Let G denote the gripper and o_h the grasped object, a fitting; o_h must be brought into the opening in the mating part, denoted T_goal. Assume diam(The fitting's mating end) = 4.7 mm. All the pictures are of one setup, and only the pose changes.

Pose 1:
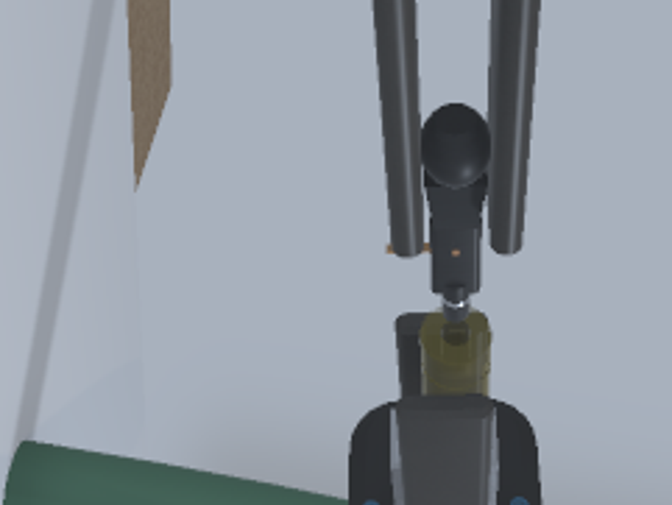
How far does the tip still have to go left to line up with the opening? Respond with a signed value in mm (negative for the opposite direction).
0.0
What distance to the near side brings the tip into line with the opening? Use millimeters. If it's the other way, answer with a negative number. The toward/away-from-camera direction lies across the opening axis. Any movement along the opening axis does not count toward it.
0.0
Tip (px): (455, 311)

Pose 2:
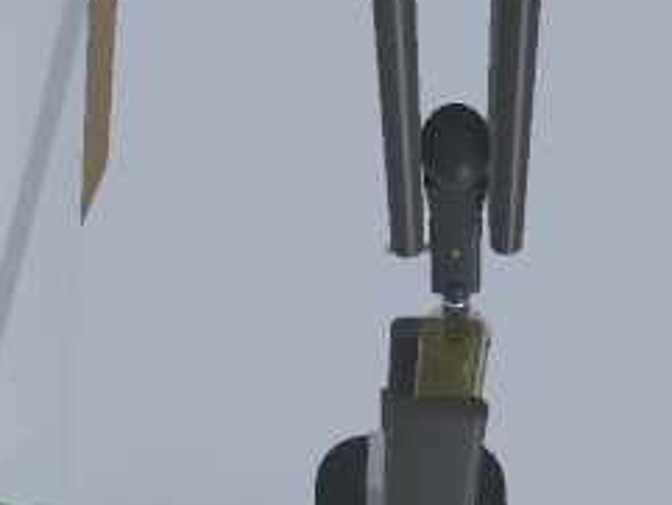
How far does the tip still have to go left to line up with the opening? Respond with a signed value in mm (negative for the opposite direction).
-0.4
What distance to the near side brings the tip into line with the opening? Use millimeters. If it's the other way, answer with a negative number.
-1.1
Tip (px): (455, 311)

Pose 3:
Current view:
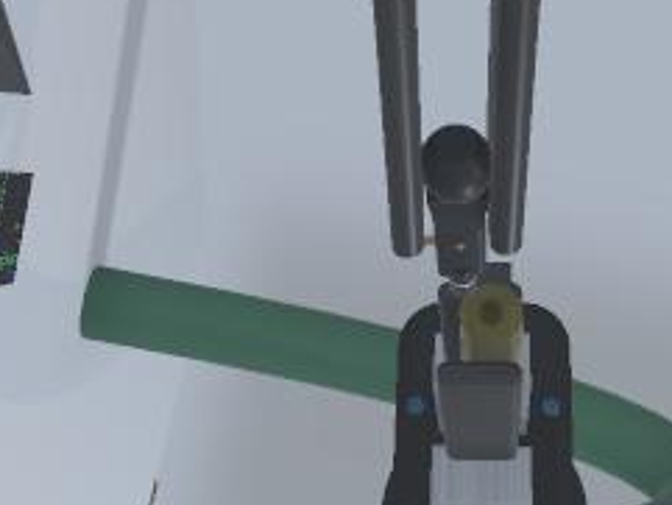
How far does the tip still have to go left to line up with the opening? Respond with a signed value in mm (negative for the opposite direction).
-5.0
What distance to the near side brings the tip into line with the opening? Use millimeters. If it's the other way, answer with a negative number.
-6.2
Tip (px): (463, 286)

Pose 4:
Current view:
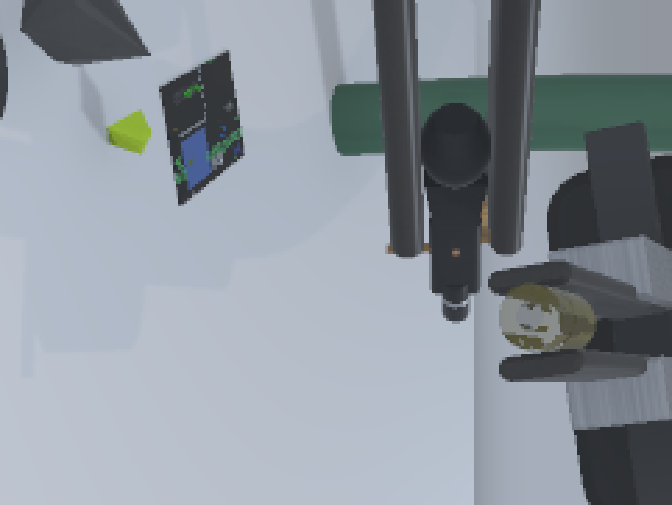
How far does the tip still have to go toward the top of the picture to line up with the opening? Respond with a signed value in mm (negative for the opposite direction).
1.3
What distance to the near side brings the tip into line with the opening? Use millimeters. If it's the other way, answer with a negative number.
4.6
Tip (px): (455, 311)

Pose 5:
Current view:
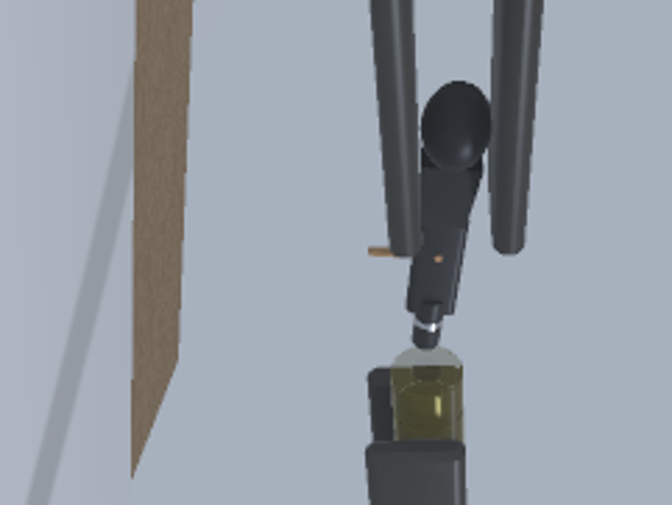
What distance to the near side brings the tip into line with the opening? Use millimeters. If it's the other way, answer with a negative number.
-1.7
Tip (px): (425, 340)

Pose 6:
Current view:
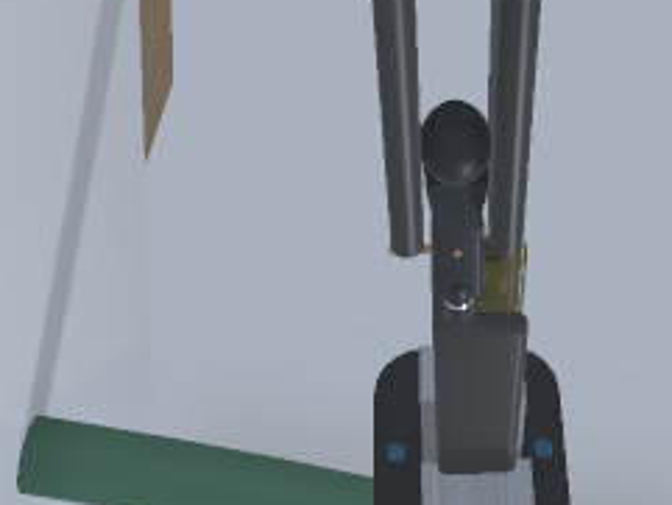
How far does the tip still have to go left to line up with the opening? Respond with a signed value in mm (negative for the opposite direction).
-5.6
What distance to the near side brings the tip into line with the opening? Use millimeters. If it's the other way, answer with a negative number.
-15.1
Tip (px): (458, 314)

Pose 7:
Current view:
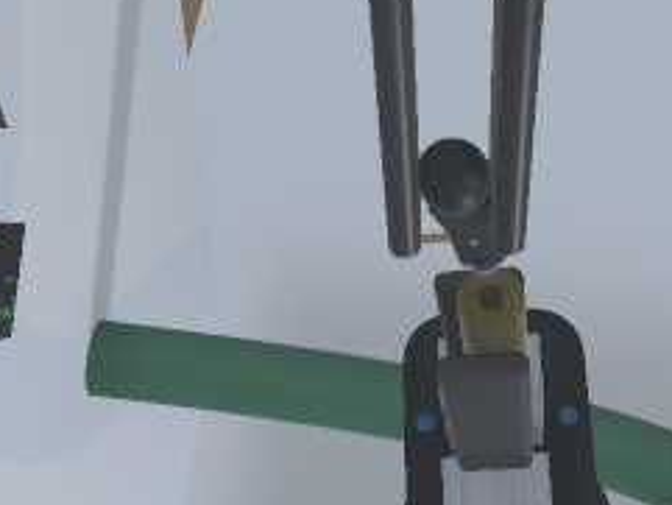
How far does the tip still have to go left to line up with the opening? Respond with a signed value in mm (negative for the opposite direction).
-0.1
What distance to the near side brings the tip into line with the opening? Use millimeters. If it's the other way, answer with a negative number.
0.2
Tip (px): (487, 269)

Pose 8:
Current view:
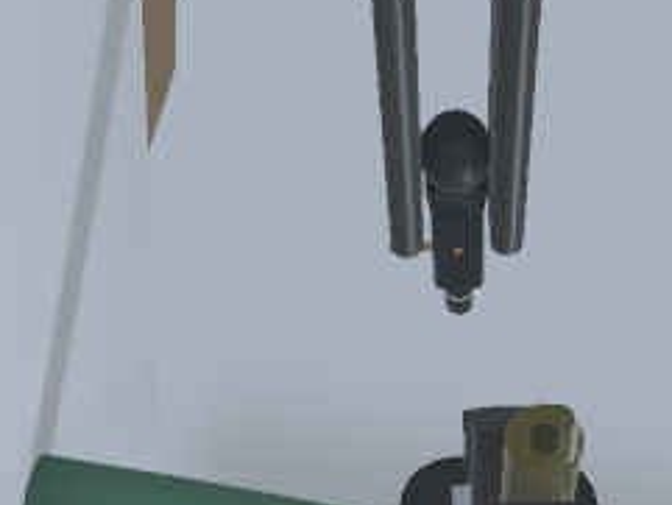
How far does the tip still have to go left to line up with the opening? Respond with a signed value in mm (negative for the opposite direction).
-15.1
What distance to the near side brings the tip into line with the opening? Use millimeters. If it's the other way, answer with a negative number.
23.7
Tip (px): (459, 303)
